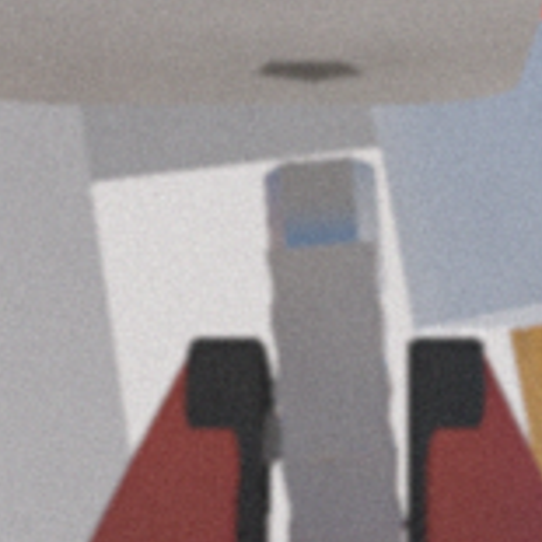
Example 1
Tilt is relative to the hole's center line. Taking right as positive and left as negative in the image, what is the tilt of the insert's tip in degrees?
-5°
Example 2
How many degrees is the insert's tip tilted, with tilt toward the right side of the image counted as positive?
-5°
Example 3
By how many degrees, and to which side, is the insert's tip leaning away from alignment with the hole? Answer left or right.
5 degrees, left
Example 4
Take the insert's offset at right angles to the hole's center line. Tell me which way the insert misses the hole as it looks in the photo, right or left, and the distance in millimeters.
Right, 1 millimeter
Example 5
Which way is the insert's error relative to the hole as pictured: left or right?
Right
